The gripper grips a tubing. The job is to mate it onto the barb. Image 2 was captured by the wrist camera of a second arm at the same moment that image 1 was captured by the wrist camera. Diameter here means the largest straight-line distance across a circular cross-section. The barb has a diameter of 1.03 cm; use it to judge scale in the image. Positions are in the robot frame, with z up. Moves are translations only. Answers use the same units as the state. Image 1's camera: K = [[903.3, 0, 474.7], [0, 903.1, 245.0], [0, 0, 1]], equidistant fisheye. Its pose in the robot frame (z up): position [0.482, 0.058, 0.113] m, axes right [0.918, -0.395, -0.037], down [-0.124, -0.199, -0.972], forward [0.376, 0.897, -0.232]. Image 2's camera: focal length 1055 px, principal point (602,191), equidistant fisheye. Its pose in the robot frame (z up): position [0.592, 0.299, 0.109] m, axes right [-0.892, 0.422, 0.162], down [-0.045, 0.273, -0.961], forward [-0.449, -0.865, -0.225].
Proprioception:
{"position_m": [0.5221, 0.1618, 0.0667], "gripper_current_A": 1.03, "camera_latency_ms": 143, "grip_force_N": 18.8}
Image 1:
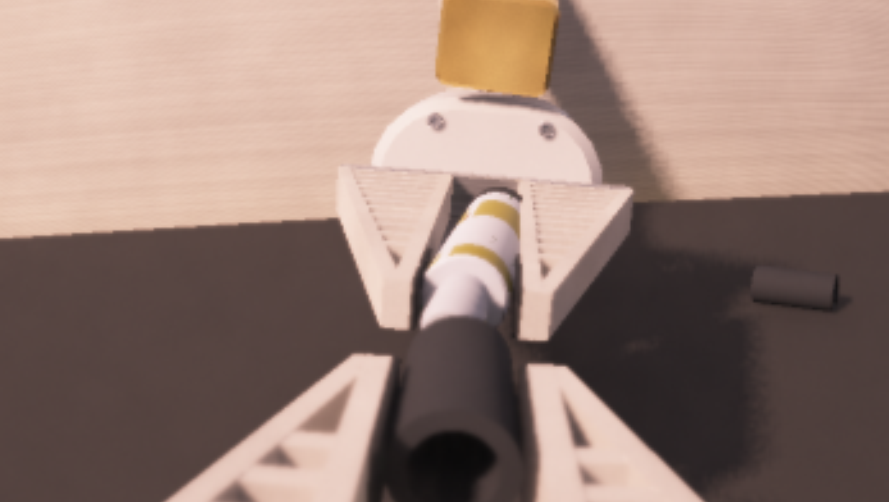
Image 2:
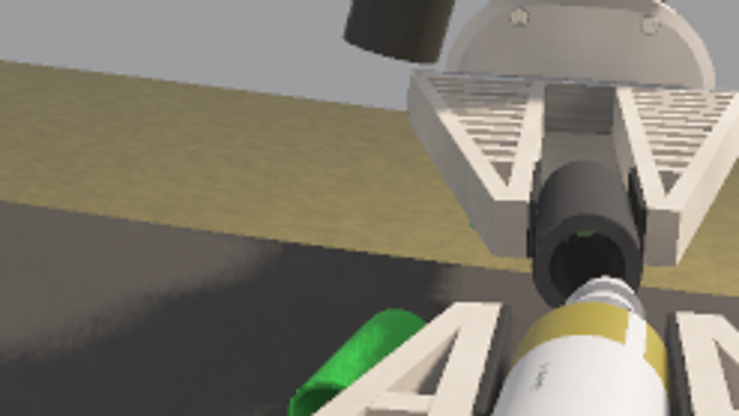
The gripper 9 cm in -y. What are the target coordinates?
[0.5221, 0.0718, 0.0667]
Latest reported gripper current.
1.03 A
